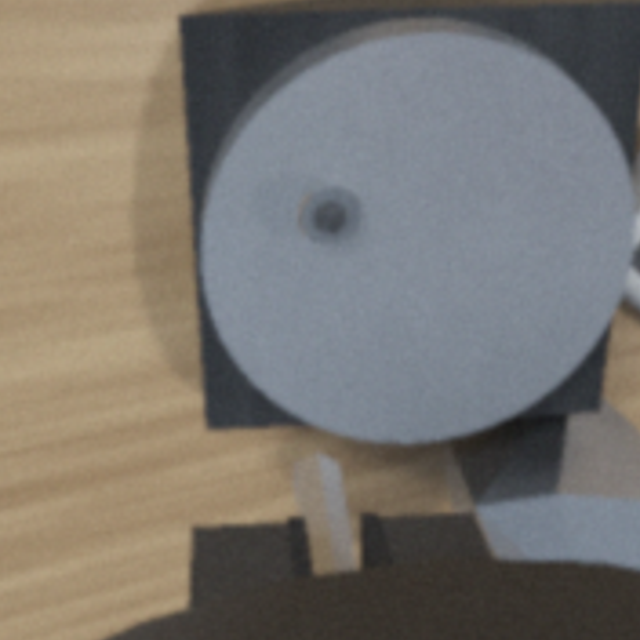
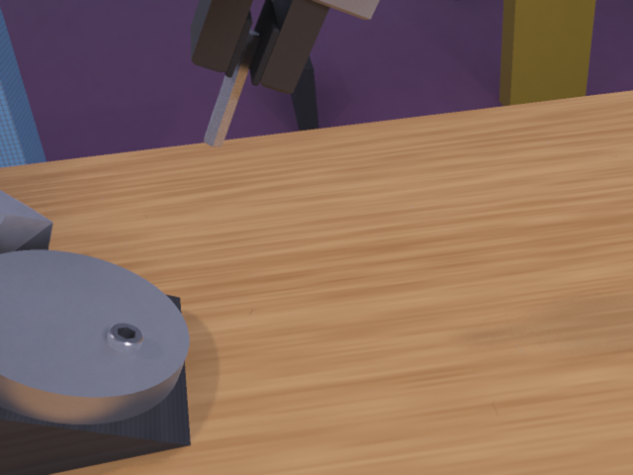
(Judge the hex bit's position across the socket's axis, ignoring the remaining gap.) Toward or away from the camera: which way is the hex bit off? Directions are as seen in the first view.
Away from the camera
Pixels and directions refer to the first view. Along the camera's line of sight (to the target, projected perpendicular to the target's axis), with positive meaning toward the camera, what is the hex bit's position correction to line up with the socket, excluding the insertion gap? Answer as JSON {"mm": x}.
{"mm": 5.9}
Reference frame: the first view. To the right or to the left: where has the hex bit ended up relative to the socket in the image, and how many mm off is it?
To the left, 8.9 mm
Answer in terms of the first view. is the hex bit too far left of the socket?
yes
